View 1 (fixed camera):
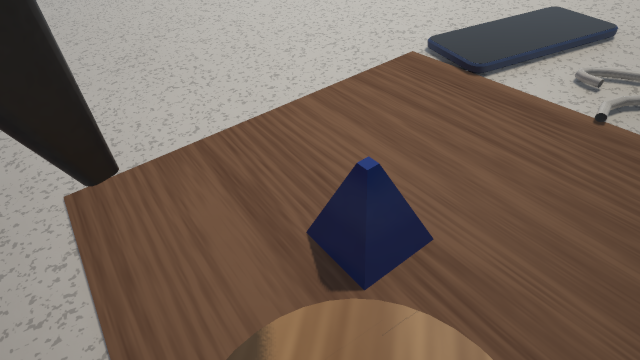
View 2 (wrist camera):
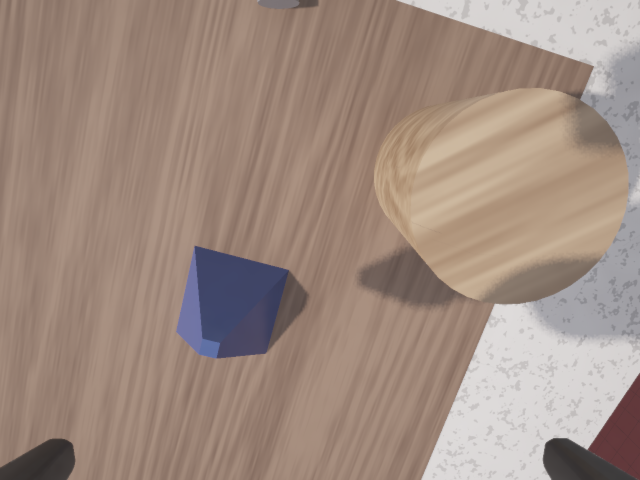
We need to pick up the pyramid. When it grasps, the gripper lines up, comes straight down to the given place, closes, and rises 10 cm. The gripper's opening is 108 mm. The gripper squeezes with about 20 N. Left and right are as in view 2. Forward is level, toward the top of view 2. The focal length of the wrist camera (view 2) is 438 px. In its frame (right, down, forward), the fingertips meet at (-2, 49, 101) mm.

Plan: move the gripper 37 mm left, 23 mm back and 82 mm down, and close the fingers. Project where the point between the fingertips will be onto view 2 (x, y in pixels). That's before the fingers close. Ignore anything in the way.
(225, 359)

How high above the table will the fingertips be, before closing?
30 mm

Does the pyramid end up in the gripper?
No.

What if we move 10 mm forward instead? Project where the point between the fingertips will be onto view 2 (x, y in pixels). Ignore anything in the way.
(310, 416)
